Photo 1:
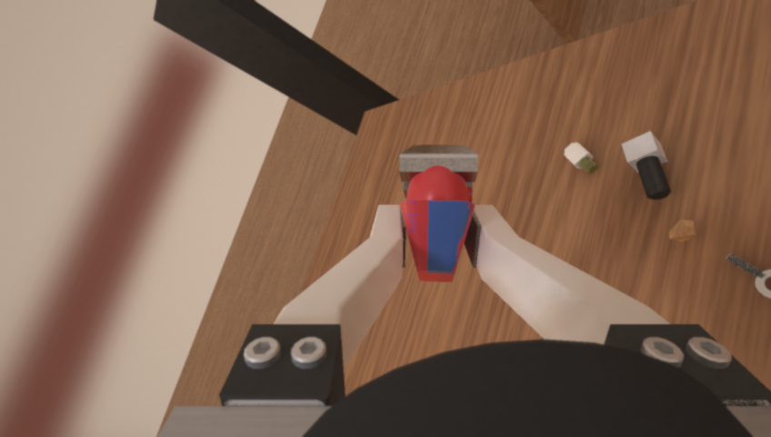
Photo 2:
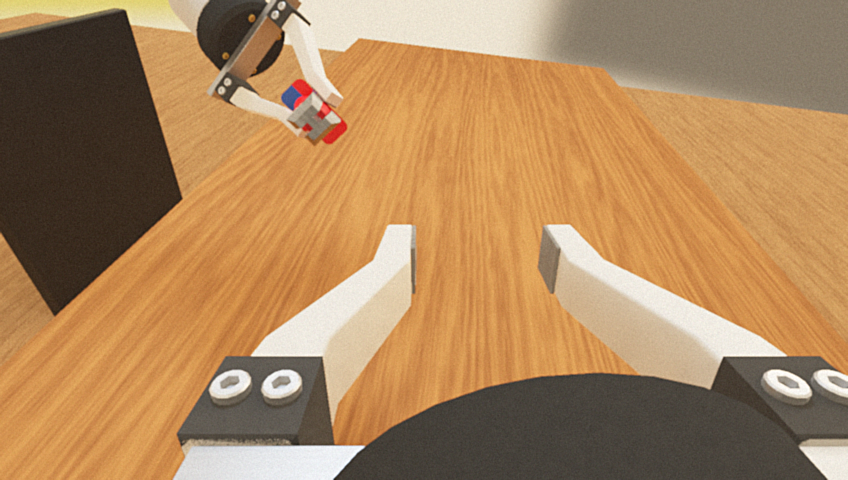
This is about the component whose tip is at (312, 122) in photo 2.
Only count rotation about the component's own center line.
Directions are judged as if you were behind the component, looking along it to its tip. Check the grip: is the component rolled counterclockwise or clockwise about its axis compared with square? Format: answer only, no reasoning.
Counterclockwise
